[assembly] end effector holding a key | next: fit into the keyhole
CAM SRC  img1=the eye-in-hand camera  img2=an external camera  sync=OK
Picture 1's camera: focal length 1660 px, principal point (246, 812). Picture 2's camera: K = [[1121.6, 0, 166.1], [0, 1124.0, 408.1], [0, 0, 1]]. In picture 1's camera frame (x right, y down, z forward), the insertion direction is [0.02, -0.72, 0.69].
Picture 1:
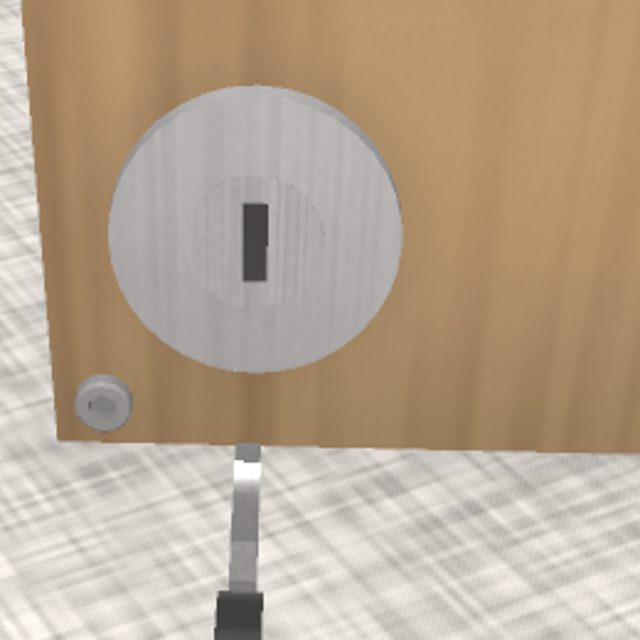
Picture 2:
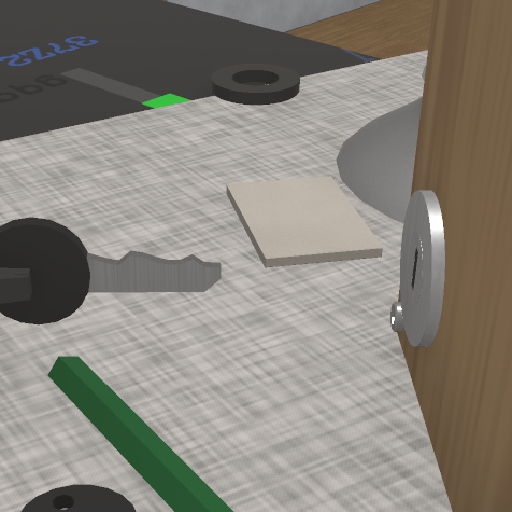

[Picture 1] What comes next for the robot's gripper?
It's lined up and straight, so push it straight in.
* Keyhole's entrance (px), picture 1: (255, 243)
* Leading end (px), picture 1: (247, 455)
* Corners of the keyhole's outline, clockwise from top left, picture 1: (242, 202), (268, 203), (266, 282), (241, 281)
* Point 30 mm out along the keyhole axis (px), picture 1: (248, 412)
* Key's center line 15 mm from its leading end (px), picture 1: (243, 566)
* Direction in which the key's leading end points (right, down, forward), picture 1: [0.02, -0.72, 0.69]
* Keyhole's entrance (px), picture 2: (414, 269)
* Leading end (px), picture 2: (220, 270)
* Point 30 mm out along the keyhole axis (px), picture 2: (254, 270)
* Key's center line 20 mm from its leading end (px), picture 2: (114, 271)
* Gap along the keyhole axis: 36 mm
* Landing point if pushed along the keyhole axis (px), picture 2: (415, 269)
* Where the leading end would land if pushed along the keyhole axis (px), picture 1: (256, 242)
